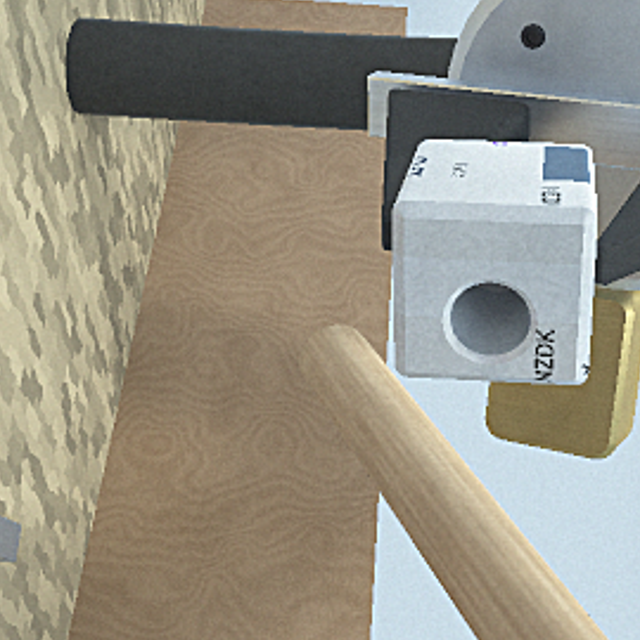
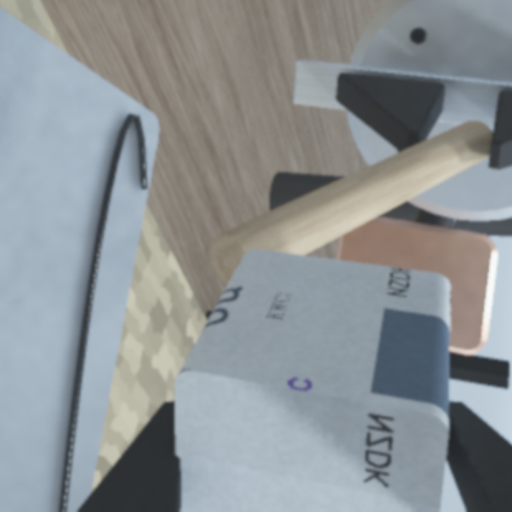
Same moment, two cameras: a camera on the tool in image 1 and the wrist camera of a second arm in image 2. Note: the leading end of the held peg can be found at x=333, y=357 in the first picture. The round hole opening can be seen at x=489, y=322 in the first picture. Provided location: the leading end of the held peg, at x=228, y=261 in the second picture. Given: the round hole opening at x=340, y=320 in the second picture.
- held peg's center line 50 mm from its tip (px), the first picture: x=513, y=602
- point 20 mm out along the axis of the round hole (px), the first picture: x=479, y=395
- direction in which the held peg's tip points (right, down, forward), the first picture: [-0.43, -0.38, 0.82]
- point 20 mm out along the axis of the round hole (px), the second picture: x=357, y=255
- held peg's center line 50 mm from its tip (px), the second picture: x=405, y=174
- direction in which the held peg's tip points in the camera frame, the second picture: [-0.72, 0.23, -0.65]
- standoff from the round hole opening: 11.9 mm
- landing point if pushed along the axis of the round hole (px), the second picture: x=206, y=299
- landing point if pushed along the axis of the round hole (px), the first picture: x=349, y=316
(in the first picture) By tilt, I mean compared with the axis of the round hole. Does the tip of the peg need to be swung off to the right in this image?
Yes.
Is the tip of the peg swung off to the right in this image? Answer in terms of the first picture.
No.
